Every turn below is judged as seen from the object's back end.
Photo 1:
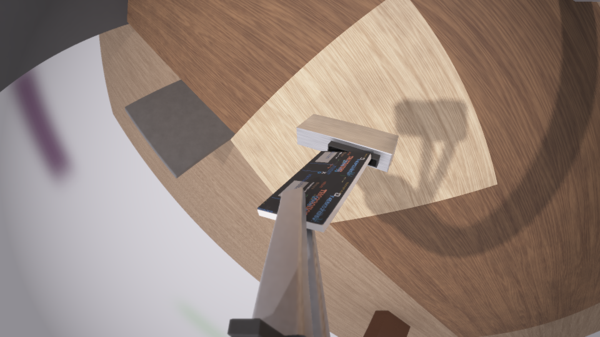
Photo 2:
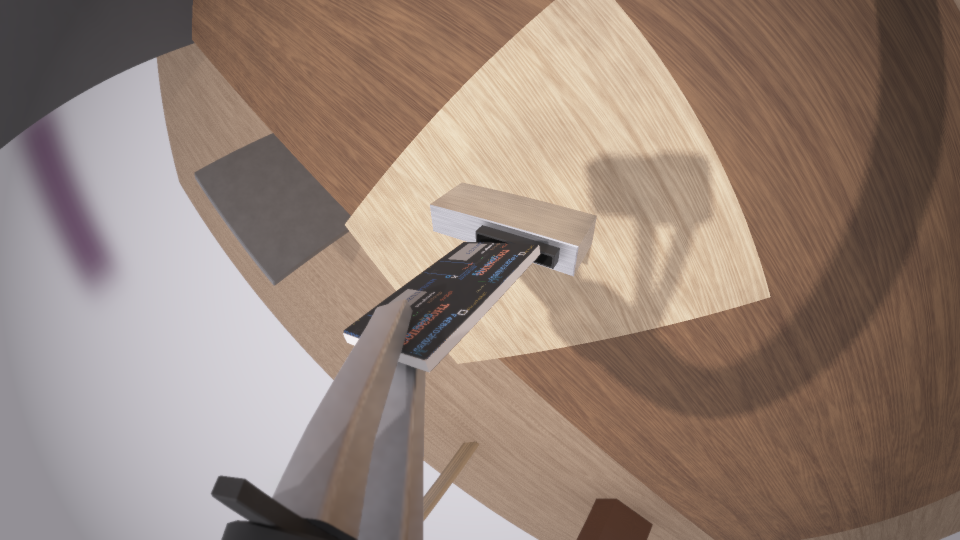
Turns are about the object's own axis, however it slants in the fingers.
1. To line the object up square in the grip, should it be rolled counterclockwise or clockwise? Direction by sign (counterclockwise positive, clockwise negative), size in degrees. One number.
+4
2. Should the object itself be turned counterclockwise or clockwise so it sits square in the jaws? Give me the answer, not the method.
Counterclockwise
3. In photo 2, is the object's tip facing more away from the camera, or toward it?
Away
